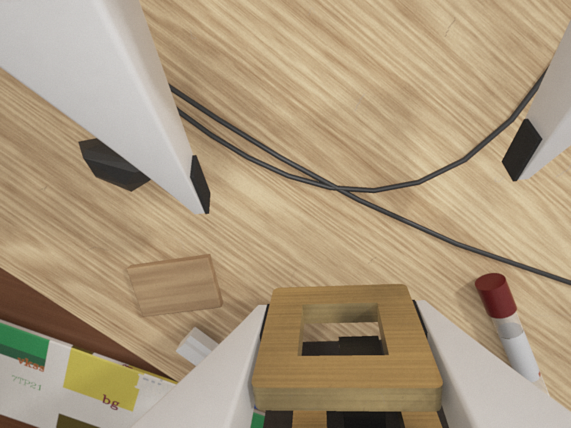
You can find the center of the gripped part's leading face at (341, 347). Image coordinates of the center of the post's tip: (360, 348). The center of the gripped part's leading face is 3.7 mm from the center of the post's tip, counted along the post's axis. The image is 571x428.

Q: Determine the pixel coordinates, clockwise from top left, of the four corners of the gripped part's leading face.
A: (275, 305), (405, 302), (443, 412), (253, 411)
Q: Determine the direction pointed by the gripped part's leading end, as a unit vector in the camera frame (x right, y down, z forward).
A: [0.10, 0.93, 0.34]
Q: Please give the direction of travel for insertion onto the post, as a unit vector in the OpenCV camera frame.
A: [0.09, 0.95, 0.31]
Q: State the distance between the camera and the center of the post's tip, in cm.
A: 12.8 cm
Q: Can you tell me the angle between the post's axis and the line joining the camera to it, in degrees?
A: 52 degrees
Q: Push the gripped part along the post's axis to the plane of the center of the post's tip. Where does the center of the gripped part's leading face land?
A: (342, 358)
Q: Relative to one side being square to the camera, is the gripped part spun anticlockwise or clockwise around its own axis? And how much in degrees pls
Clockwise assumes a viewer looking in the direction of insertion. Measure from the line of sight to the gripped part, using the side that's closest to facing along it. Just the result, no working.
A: 0 degrees
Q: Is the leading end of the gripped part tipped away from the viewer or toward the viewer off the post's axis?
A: Away
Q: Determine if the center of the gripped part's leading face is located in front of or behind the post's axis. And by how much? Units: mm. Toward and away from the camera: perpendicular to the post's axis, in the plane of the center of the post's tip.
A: In front, 4.4 mm
